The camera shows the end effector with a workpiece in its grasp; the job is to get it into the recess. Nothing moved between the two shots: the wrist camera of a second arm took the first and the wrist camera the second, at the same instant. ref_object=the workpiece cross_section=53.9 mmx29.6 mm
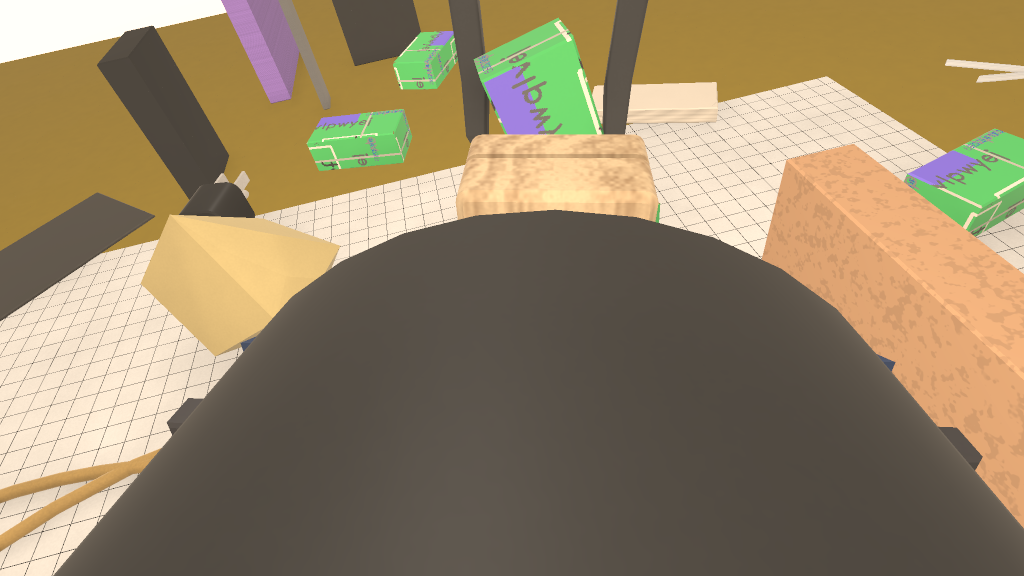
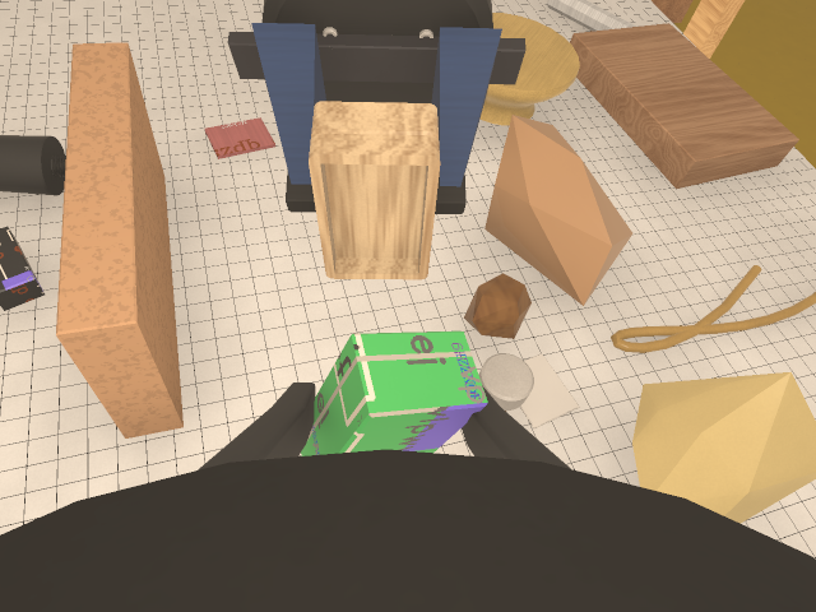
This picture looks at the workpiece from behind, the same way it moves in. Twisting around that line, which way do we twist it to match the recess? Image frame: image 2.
Counterclockwise.
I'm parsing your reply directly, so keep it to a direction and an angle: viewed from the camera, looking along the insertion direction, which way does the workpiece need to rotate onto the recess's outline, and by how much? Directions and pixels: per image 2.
counterclockwise 20°
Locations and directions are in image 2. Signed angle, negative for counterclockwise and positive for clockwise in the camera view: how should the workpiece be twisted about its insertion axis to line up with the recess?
-20°
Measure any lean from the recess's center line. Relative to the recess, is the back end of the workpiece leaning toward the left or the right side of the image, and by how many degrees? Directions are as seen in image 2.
Toward the right side, 14 degrees
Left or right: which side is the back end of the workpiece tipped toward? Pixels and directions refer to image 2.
Right
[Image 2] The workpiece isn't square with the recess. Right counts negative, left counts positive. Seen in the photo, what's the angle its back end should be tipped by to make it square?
14°
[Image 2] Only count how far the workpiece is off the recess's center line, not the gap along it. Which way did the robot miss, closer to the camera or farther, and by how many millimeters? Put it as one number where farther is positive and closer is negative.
-3 mm
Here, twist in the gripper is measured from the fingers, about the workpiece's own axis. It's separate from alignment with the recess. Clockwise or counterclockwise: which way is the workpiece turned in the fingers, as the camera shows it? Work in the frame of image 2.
clockwise
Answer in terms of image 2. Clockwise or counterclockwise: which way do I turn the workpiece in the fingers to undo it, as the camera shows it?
counterclockwise
